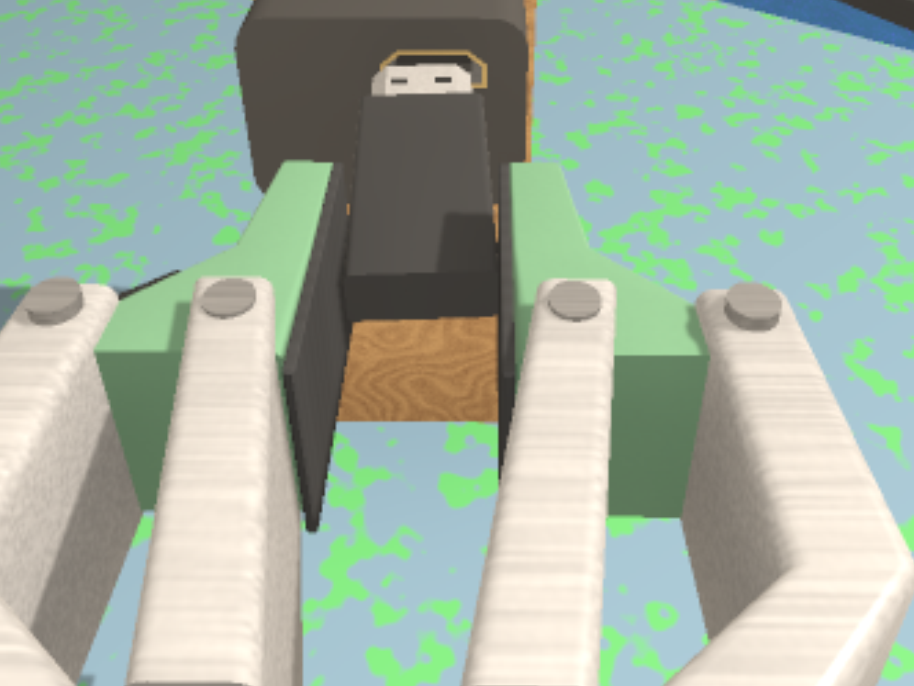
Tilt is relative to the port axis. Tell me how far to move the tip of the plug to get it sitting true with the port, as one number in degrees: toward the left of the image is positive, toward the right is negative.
-4°

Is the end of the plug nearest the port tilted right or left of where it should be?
left

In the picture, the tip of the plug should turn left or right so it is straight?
right

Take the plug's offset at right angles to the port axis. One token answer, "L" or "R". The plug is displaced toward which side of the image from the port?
L

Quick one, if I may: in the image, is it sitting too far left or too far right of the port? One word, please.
left

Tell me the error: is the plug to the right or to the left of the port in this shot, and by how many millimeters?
To the left, 1.5 millimeters

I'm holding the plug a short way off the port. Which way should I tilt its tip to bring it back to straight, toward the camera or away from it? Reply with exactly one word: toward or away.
away
